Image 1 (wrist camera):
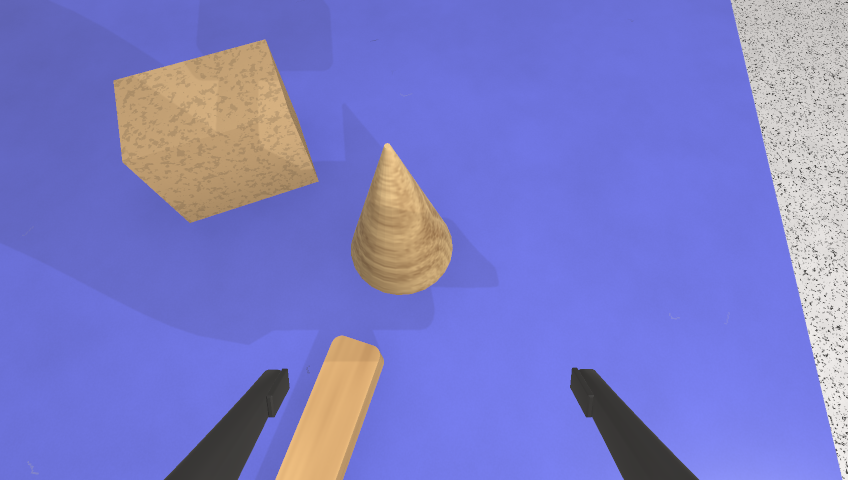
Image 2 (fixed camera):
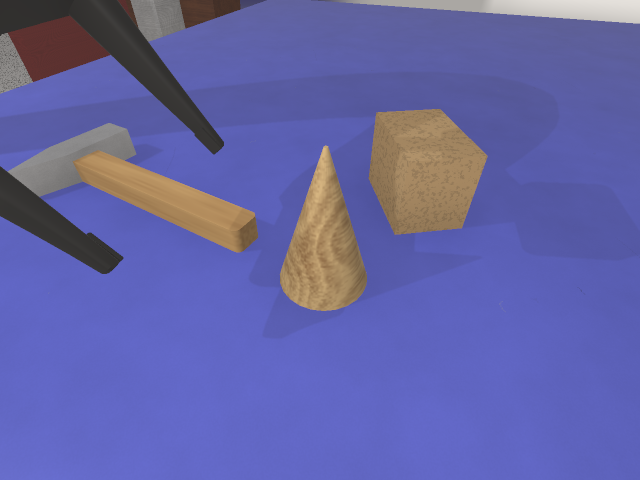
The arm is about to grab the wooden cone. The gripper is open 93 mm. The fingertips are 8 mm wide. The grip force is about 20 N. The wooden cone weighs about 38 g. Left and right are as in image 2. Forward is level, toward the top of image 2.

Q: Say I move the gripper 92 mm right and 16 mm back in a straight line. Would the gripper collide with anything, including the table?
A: No.
